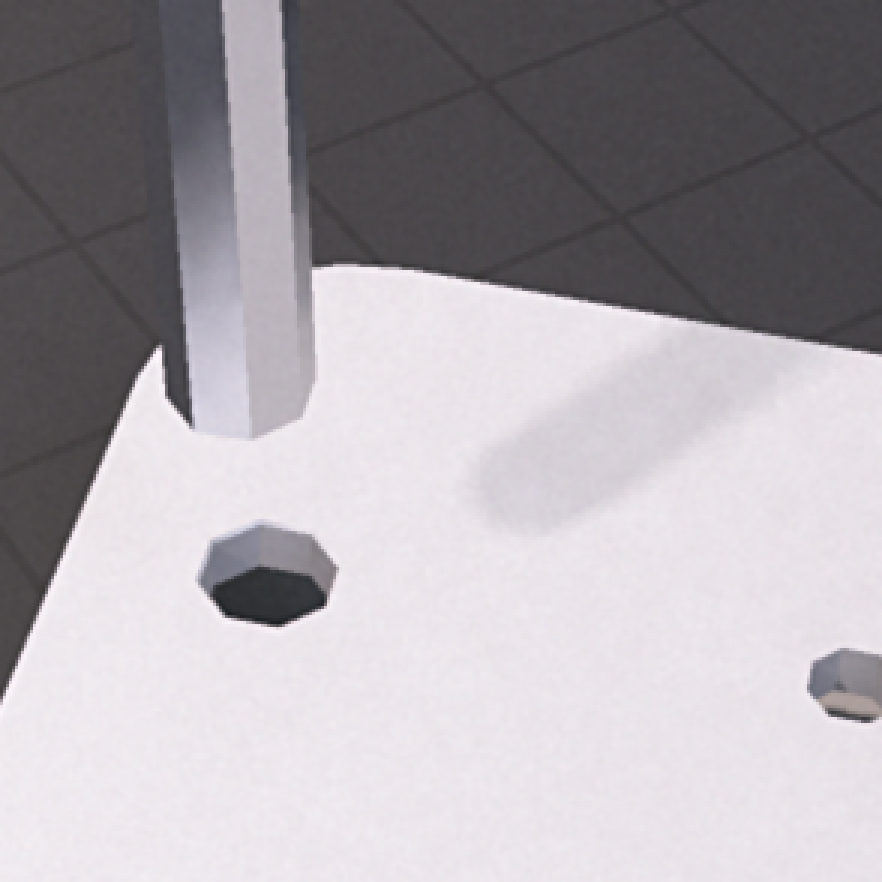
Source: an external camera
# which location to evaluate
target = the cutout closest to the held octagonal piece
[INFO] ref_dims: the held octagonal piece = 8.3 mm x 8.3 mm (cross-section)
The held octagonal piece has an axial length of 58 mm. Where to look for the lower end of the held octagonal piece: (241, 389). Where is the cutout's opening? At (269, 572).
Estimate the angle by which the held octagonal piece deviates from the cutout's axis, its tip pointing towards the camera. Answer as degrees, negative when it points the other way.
-0.7
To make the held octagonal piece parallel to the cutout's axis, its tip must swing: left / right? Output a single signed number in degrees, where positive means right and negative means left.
-2.8
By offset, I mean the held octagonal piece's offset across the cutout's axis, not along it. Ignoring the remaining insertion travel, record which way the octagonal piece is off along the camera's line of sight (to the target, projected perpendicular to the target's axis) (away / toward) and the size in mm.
Toward, 8.5 mm
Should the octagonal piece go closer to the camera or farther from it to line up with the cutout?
Farther
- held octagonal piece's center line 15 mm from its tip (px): (228, 199)
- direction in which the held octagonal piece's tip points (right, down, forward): [-0.01, 0.74, 0.68]
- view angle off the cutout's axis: 42.4 degrees
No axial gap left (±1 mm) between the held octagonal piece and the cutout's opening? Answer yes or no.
no
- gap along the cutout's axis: 25.2 mm
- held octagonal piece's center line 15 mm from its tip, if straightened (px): (241, 197)
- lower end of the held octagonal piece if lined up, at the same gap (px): (272, 290)
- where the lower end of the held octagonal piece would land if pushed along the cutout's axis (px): (240, 672)
